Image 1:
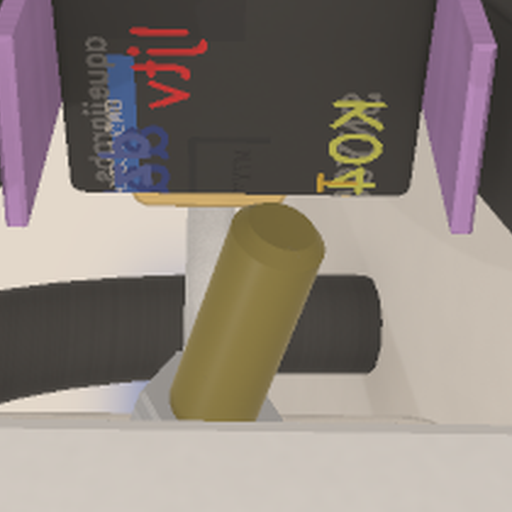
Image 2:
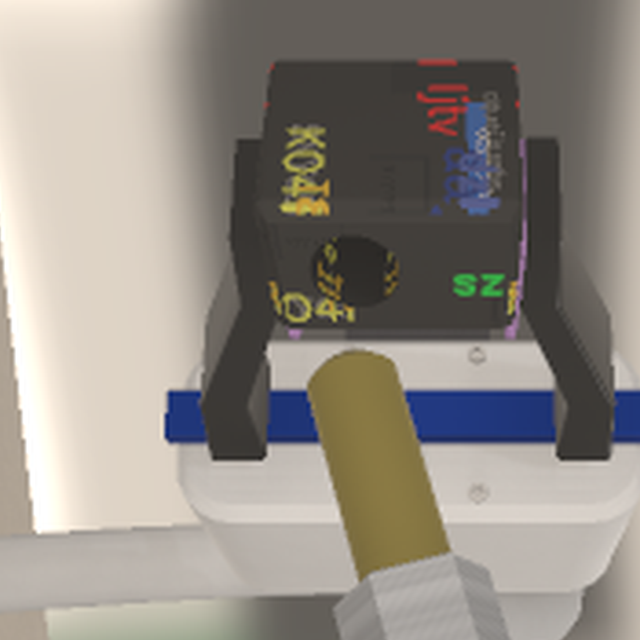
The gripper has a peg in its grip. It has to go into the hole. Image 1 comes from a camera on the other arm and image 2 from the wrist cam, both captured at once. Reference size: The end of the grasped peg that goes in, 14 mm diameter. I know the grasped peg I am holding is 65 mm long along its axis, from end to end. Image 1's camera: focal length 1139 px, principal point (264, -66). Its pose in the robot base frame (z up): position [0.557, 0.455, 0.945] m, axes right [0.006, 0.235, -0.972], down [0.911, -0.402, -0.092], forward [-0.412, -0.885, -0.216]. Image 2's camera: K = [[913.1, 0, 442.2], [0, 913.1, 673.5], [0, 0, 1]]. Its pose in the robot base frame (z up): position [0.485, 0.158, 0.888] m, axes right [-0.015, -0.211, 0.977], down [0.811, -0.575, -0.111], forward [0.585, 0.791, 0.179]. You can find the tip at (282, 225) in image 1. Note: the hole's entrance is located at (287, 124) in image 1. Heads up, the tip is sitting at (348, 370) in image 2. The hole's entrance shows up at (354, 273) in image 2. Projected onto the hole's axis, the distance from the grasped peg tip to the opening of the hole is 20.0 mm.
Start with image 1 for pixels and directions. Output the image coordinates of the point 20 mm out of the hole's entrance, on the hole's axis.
(281, 226)

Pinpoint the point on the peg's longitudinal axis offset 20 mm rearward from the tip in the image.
(242, 329)

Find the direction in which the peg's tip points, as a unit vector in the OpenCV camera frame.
[0.29, -0.87, -0.39]

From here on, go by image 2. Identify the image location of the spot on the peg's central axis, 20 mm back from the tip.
(382, 488)

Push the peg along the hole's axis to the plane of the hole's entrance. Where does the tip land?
(354, 272)

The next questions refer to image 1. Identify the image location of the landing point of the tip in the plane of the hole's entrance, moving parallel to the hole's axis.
(288, 124)

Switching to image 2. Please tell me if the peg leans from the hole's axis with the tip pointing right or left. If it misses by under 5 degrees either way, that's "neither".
left

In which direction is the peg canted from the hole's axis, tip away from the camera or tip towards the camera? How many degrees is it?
9 degrees towards
